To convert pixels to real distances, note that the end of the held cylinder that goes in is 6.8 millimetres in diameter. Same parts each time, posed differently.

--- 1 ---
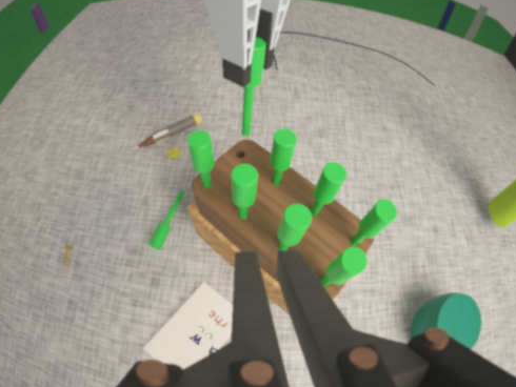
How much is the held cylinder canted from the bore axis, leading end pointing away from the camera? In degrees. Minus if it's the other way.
-2
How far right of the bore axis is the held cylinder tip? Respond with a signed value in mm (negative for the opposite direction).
3.9
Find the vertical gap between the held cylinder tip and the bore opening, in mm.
28.5 mm

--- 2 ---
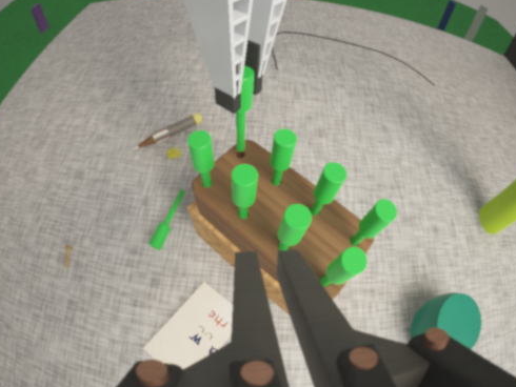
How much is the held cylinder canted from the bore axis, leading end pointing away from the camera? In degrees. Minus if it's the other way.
0
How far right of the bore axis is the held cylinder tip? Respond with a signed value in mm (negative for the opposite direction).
0.0
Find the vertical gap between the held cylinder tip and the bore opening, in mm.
8.1 mm

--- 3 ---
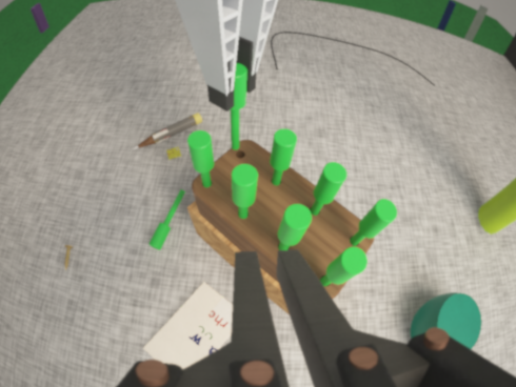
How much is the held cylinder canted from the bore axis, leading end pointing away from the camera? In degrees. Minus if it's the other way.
0
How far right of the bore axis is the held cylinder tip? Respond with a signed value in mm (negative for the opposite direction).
-4.2
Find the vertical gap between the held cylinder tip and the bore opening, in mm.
9.7 mm

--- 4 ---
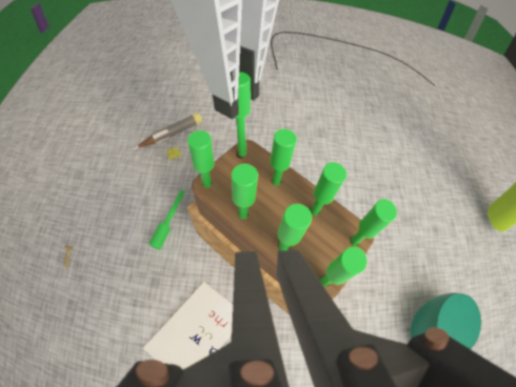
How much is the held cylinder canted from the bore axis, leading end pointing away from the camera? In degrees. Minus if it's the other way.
-1
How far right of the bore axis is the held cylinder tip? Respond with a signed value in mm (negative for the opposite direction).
1.7
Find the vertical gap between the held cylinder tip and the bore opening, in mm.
2.7 mm

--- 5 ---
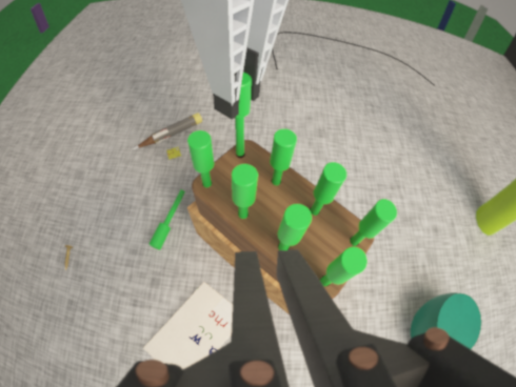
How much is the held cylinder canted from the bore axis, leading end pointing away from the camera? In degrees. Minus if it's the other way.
0
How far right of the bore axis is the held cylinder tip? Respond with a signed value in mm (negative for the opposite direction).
-0.3
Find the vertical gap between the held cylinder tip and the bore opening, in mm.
3.0 mm

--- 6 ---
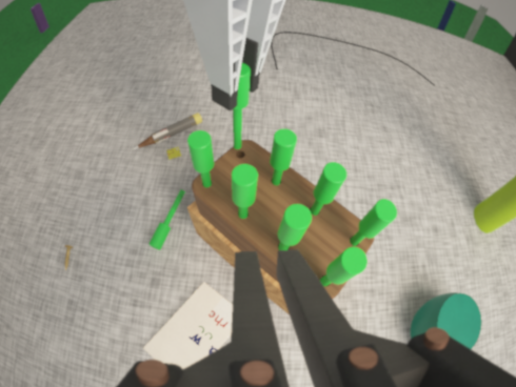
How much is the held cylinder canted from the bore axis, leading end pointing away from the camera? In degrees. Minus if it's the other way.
0
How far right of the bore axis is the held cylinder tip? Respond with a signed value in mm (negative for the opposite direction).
-2.4
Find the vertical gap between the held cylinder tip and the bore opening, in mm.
9.8 mm

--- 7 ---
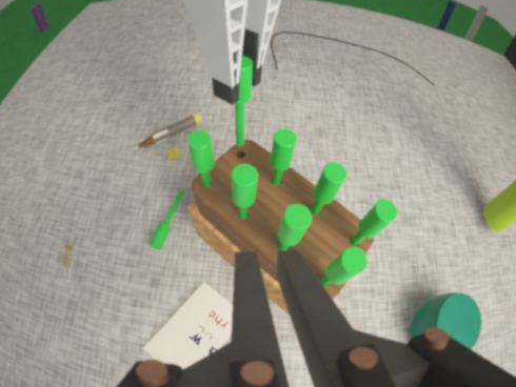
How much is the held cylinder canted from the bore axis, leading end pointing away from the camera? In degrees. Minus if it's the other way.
0
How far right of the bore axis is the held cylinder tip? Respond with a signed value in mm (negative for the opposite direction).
-0.4
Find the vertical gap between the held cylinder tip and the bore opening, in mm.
15.0 mm

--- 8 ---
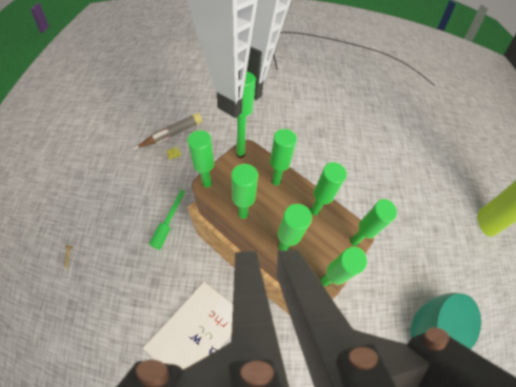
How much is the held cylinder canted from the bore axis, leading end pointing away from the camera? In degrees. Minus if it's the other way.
-1
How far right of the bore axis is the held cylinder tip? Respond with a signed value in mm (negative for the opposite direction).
0.1
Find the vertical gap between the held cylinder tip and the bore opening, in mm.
2.7 mm
